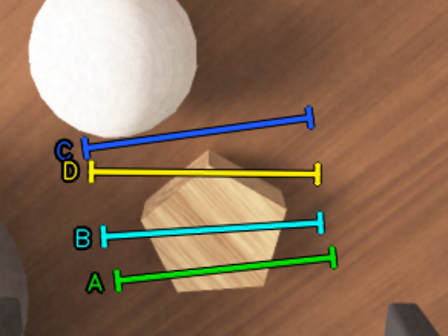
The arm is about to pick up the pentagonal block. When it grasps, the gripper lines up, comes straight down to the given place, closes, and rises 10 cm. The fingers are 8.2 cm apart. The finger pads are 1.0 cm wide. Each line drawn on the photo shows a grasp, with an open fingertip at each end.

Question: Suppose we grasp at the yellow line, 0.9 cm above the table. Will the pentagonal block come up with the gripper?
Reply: No.
